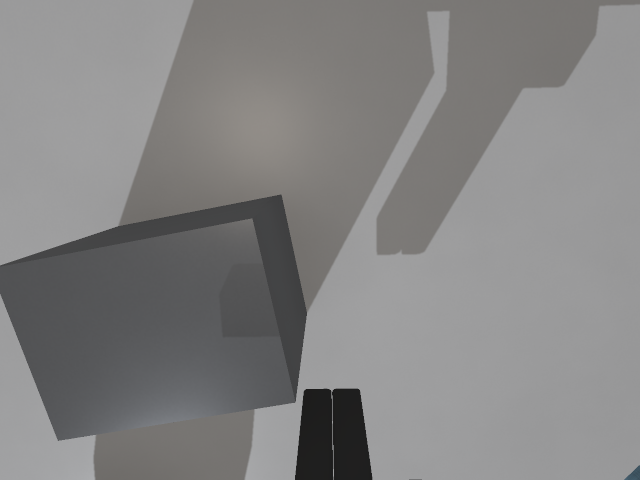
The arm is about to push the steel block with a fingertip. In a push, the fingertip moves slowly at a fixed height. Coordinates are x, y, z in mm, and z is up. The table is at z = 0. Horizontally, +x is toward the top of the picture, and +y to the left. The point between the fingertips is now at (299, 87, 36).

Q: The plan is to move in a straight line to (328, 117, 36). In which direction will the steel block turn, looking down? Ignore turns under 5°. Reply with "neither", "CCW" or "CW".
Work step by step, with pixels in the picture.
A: The push goes from (332, 406) to (244, 333).
In the picture, it goes mostly left.
The center of mass is at (188, 296). Projected to the push's height, it's at (184, 301).
The push's line passes above the center of mass.
Pushing left, above the center of mass, turns it counterclockwise.
Answer: CCW

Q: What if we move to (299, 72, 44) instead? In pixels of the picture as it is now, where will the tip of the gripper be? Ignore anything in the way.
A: (374, 421)

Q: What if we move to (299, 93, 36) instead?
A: (315, 406)
